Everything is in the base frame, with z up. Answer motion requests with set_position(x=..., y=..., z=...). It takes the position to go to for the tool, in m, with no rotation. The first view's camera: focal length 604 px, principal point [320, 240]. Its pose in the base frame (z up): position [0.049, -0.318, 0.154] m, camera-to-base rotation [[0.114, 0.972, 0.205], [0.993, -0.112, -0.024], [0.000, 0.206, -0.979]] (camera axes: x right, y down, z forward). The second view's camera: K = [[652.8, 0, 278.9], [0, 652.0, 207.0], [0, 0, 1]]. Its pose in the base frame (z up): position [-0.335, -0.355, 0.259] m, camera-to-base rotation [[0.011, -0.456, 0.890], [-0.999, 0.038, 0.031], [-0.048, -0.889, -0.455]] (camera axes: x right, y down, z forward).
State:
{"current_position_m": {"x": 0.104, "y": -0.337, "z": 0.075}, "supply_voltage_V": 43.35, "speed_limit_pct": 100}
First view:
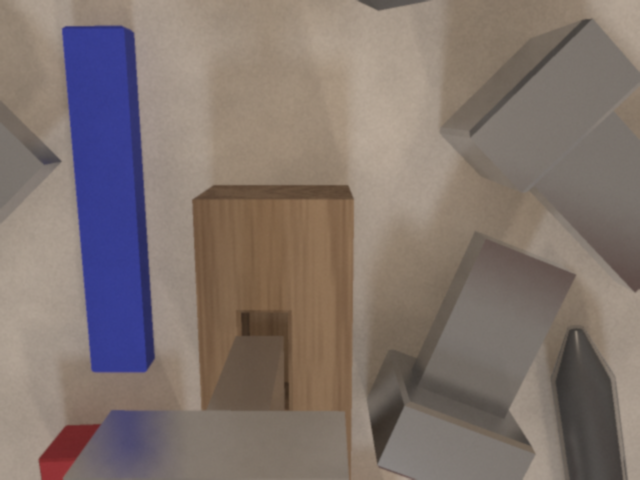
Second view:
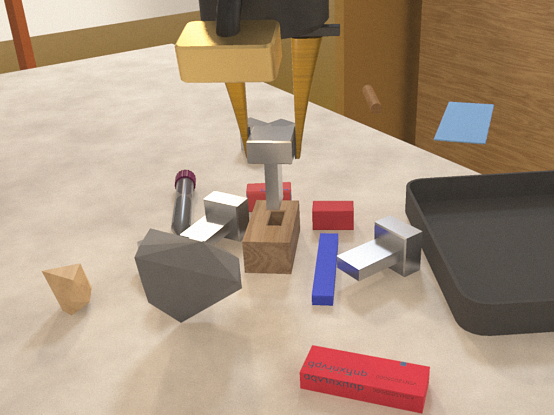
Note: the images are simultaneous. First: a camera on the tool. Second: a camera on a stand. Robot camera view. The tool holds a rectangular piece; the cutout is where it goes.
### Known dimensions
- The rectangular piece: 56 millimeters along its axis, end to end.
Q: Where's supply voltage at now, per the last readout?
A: 43.35 V
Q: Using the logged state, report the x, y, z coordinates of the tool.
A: {"x": 0.104, "y": -0.337, "z": 0.075}
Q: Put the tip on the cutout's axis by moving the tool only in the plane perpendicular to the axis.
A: set_position(x=0.104, y=-0.337, z=0.075)
